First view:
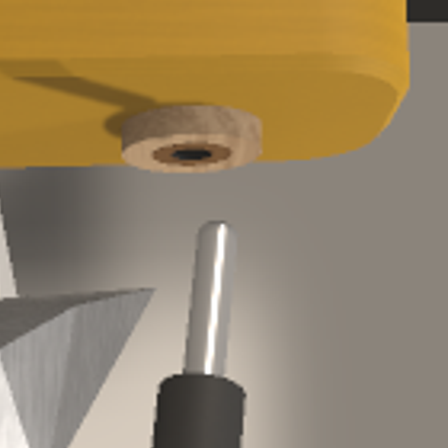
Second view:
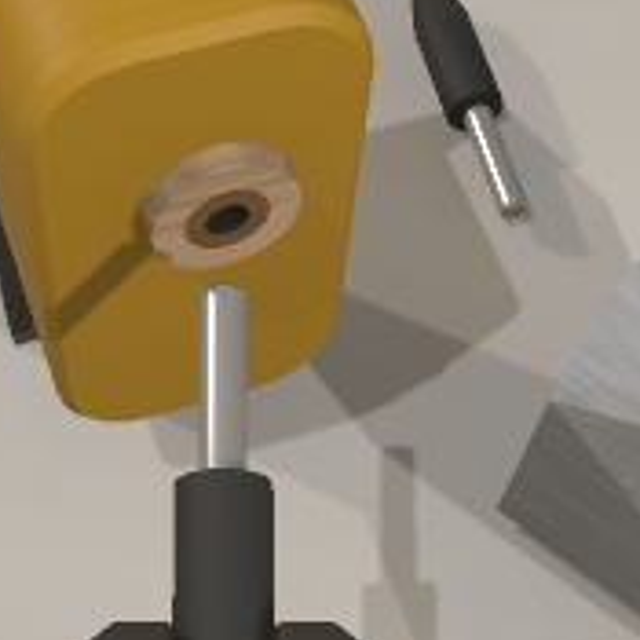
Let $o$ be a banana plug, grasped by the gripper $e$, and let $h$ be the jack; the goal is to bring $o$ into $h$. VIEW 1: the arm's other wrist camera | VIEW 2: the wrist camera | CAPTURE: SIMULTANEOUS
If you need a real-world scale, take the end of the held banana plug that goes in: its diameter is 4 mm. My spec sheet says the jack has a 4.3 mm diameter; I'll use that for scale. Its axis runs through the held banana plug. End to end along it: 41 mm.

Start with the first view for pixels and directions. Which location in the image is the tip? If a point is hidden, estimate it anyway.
[218, 228]
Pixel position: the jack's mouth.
[192, 154]
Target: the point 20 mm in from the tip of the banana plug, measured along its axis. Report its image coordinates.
[200, 411]
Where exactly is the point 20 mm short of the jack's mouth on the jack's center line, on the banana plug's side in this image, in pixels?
[198, 346]
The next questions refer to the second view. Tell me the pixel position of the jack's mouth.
[227, 219]
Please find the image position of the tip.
[223, 289]
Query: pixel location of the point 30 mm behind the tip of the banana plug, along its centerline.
[223, 625]
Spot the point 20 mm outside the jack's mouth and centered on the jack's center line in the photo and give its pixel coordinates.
[300, 400]
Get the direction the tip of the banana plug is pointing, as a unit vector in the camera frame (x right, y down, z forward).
[0.00, -0.94, 0.34]
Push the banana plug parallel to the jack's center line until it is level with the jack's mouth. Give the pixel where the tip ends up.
[193, 213]
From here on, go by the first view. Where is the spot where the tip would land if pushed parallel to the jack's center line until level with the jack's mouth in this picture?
[215, 144]
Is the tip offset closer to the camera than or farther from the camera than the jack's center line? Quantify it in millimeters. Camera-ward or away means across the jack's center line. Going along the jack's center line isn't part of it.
closer, 3.2 mm
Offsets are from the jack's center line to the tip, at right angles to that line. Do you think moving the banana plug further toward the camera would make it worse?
Yes
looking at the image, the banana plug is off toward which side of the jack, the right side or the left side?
the right side
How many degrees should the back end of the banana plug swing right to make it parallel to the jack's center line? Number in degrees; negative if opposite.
7
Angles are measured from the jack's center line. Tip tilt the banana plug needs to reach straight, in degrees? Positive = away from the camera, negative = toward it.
-18°
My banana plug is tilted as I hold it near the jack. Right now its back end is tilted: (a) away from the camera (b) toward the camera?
b
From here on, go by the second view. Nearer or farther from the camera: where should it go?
farther
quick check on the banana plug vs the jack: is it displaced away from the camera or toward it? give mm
toward the camera, 2.9 mm
